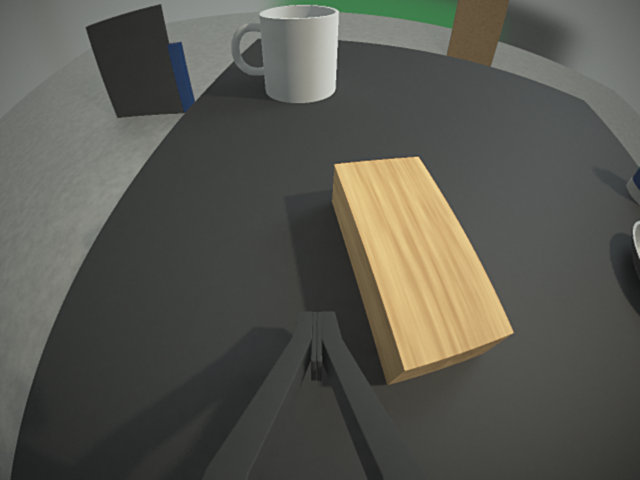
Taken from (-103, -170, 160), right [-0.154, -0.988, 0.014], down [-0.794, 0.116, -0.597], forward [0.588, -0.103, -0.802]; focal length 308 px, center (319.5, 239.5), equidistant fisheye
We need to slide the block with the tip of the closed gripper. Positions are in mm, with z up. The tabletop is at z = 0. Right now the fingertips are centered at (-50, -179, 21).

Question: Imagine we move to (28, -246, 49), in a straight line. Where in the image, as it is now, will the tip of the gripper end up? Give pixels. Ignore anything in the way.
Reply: (409, 162)

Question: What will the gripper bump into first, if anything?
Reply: The block
